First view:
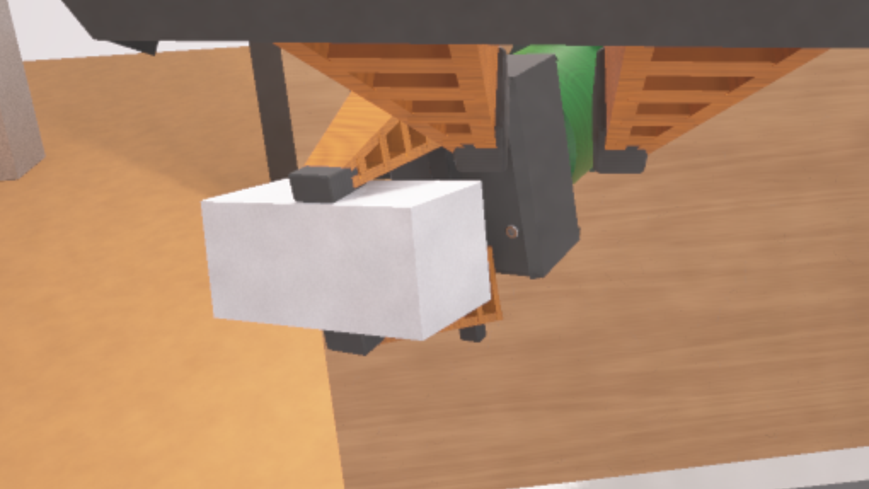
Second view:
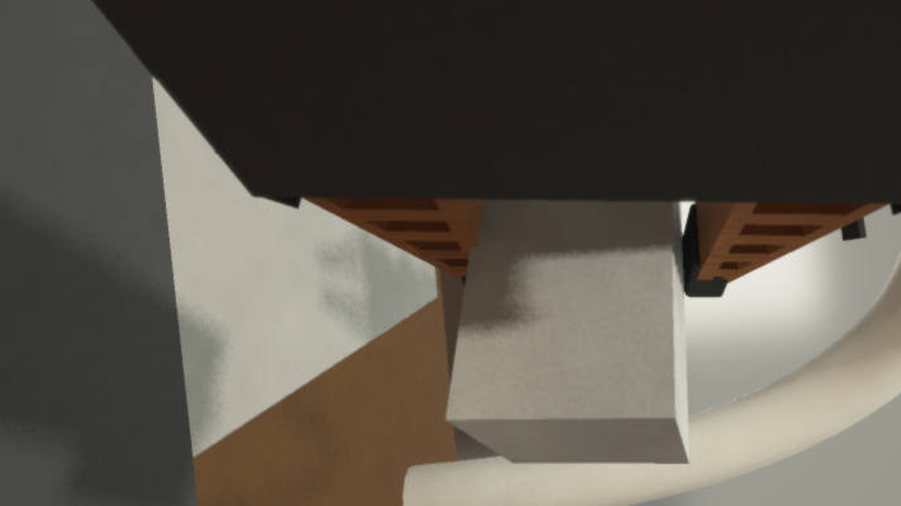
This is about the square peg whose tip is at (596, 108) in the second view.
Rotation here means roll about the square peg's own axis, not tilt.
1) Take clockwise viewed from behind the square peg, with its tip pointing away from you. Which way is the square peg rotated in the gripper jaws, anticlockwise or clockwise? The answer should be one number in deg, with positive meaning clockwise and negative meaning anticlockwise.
-10.8
